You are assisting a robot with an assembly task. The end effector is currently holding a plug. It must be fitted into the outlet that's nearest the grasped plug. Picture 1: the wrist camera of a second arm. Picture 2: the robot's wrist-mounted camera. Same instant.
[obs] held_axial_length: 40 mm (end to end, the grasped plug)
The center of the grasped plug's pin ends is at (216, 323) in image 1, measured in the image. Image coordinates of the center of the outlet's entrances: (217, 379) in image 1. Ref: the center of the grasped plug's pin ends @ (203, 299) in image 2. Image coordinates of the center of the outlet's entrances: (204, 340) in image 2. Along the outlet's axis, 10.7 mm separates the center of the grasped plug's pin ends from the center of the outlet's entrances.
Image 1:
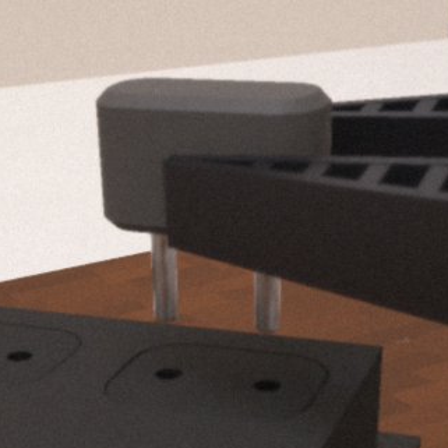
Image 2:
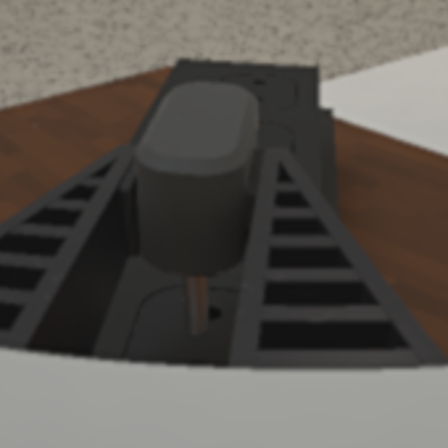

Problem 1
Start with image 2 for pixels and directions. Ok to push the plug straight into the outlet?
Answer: Yes. It's lined up and straight, so push it straight in.

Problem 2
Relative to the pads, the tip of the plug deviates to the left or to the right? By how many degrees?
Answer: left, 3.3 deg
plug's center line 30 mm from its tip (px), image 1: (212, 149)
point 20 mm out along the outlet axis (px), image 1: (214, 272)
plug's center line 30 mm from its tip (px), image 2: (201, 164)
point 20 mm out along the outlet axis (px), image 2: (202, 260)
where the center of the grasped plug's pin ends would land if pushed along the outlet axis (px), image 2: (204, 340)
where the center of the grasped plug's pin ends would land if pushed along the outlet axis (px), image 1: (217, 379)
